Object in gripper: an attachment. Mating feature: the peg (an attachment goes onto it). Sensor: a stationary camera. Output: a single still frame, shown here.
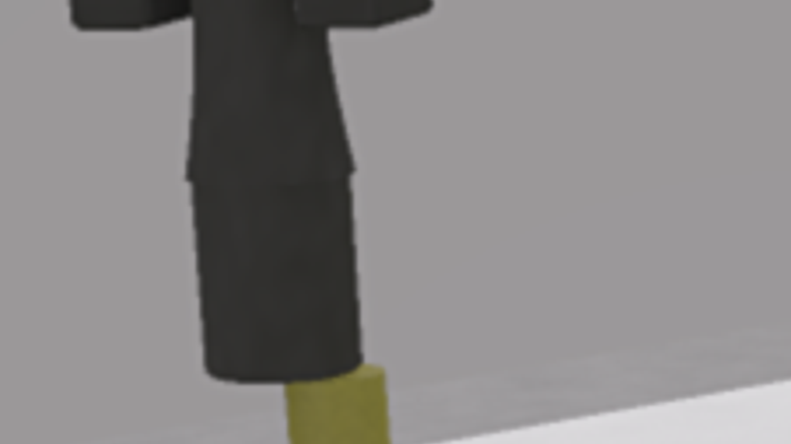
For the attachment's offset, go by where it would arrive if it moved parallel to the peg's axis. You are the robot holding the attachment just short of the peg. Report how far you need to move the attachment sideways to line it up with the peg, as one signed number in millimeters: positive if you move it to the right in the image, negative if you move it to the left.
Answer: +4 mm
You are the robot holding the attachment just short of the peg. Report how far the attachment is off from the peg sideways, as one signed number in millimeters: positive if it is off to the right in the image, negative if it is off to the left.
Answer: -4 mm
